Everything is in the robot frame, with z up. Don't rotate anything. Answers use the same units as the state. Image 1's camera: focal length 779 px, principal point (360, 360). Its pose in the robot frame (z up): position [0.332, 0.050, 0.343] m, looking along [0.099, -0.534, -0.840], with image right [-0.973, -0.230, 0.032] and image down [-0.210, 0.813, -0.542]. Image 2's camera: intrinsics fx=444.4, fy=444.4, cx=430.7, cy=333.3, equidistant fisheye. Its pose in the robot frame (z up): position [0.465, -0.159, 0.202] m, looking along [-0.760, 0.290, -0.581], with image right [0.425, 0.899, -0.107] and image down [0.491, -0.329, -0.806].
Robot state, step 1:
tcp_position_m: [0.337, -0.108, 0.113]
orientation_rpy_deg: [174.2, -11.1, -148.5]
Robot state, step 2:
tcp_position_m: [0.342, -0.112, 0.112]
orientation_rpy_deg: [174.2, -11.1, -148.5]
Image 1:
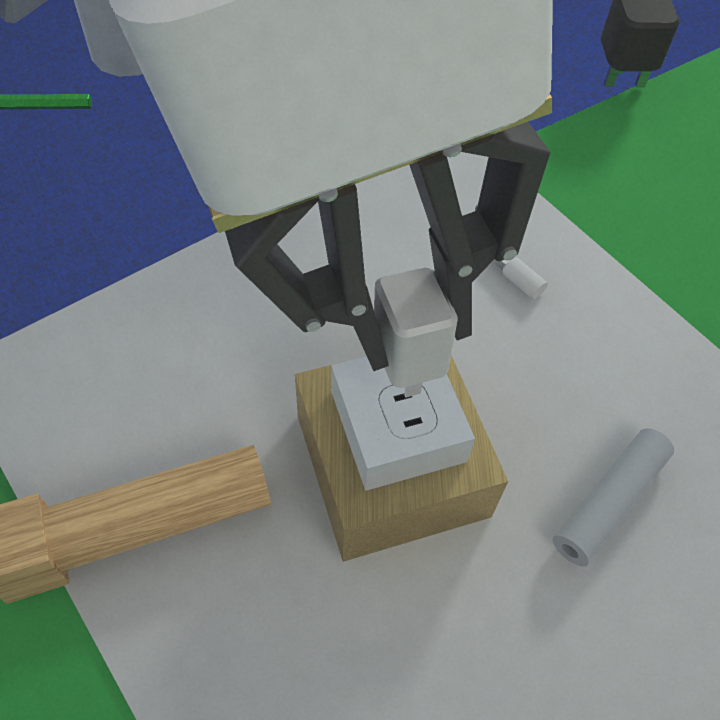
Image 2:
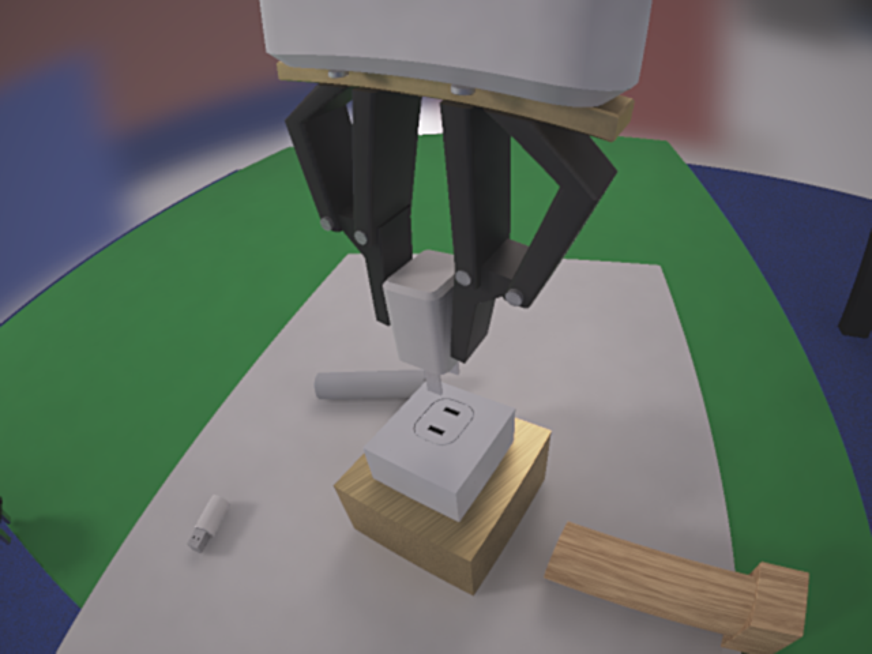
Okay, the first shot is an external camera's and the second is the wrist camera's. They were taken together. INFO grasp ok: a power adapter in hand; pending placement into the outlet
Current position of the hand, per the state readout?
[0.342, -0.112, 0.112]

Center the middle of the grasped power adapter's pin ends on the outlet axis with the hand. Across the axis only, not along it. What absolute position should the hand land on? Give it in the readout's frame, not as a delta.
[0.340, -0.113, 0.112]

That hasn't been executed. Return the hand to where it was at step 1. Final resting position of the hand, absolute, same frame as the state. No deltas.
[0.337, -0.108, 0.113]
